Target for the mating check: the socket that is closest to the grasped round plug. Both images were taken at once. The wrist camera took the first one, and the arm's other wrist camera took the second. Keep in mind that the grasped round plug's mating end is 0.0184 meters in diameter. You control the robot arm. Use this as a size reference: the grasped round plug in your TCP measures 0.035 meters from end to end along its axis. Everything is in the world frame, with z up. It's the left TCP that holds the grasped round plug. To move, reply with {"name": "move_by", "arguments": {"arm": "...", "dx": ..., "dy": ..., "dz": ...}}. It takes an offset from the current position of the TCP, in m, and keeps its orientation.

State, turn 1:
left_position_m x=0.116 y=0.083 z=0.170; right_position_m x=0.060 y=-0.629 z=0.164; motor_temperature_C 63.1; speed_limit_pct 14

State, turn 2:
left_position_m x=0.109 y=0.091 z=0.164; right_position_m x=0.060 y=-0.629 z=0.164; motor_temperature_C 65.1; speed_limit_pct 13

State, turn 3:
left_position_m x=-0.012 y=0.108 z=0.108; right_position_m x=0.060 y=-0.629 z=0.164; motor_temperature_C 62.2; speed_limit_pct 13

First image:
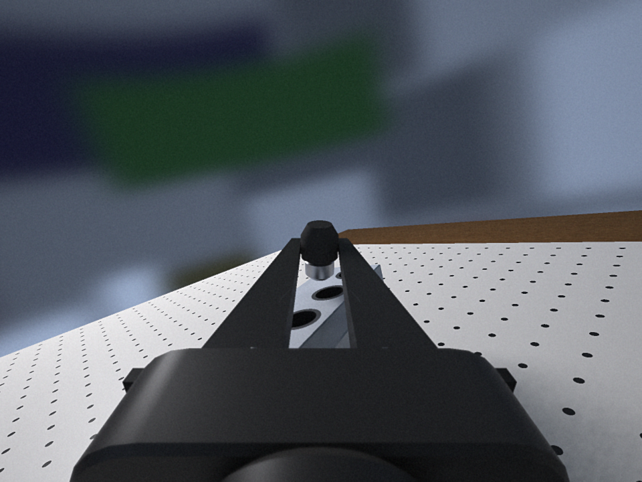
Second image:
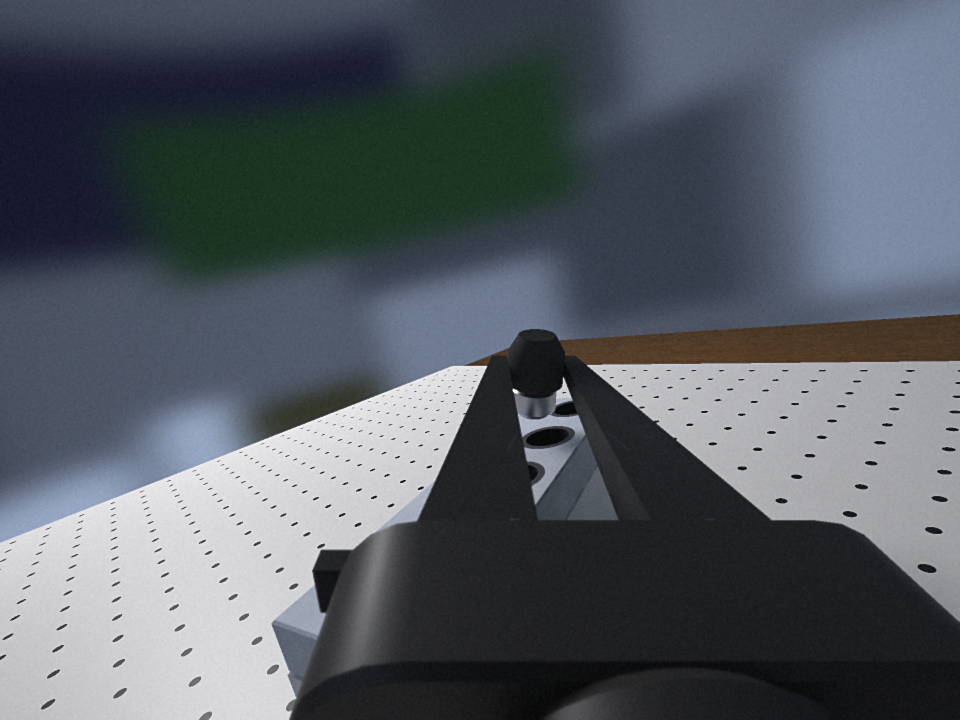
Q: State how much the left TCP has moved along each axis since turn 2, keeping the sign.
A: x=-0.121 y=0.017 z=-0.056
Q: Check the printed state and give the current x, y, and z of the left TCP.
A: x=-0.012 y=0.108 z=0.108
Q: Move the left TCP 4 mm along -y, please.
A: {"name": "move_by", "arguments": {"arm": "left", "dx": 0.000, "dy": -0.004, "dz": 0.000}}
